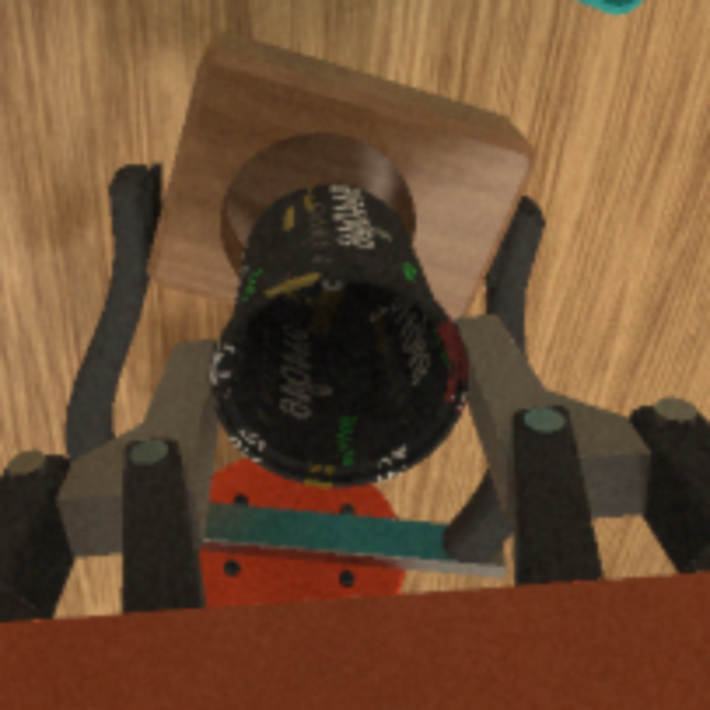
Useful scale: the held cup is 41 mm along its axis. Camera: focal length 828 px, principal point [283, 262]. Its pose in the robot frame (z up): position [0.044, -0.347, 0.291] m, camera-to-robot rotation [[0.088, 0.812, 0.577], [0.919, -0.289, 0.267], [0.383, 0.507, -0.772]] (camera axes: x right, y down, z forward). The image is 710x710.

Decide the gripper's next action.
It's lined up and straight, so slide it straight in.

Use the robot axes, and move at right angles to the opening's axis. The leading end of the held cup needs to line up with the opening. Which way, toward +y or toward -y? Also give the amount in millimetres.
1.2 mm -y

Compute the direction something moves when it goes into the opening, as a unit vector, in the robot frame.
[0.17, 0.37, -0.91]

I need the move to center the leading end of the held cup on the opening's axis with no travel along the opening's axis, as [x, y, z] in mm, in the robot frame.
[-2.0, -1.2, -0.9]

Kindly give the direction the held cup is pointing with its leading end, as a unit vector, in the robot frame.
[0.17, 0.37, -0.91]

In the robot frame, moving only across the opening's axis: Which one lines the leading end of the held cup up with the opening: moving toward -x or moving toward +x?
-x

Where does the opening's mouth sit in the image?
[317, 227]

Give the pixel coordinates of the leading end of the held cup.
[328, 263]

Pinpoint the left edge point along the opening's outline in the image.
[220, 236]

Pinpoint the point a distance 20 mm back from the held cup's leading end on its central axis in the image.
[333, 316]

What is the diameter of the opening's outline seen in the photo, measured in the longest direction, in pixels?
196

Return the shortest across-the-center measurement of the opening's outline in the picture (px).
179

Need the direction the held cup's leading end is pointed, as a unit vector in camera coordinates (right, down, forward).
[0.01, -0.43, 0.90]

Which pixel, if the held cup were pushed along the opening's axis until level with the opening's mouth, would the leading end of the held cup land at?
[325, 236]

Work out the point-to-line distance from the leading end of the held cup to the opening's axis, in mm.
2.5
